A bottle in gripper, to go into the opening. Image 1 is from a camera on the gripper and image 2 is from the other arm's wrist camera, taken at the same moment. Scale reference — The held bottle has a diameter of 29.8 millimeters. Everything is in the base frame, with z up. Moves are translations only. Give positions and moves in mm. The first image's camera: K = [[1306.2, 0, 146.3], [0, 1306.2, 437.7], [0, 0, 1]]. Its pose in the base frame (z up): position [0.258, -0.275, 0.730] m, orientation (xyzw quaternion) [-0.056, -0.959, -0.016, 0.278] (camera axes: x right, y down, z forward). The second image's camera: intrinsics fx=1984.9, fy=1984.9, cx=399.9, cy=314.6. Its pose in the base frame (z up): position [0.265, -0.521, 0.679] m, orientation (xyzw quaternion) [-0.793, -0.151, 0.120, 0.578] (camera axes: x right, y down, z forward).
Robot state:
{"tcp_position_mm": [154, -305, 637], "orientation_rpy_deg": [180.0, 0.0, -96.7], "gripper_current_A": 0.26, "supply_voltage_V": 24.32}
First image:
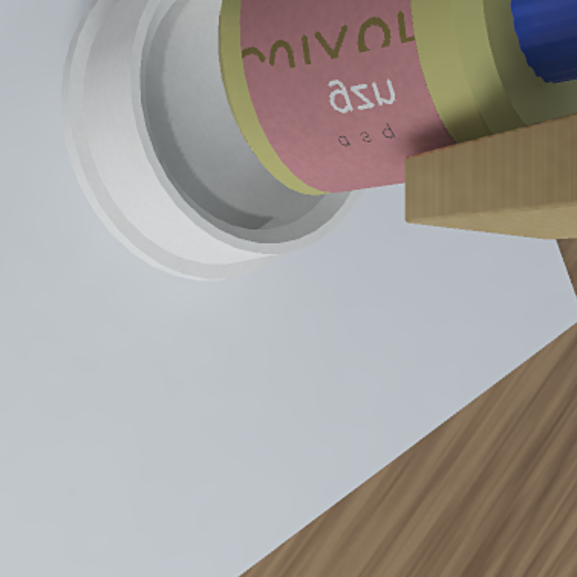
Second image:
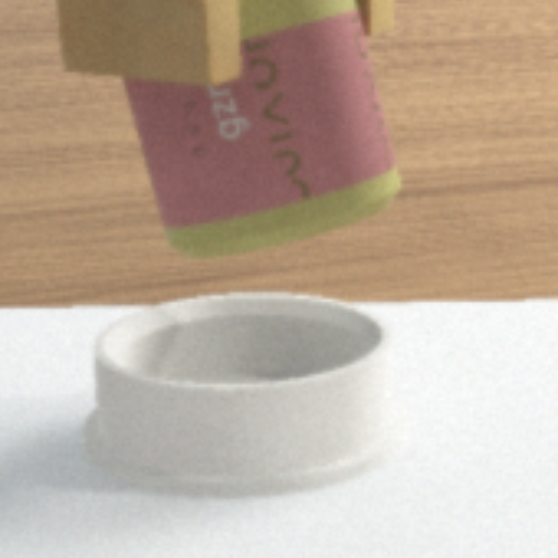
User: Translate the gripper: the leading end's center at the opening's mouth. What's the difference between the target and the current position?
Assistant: [-7, 1, -15]

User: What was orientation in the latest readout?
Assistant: [180.0, 0.0, -96.7]
